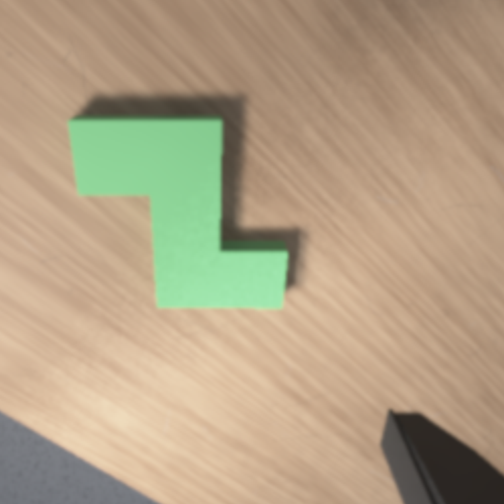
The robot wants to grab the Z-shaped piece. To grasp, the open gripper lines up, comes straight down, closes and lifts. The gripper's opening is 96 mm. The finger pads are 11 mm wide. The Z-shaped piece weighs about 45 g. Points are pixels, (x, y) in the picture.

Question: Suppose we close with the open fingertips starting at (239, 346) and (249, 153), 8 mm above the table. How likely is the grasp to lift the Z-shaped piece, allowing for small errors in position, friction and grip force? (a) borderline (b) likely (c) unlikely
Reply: b
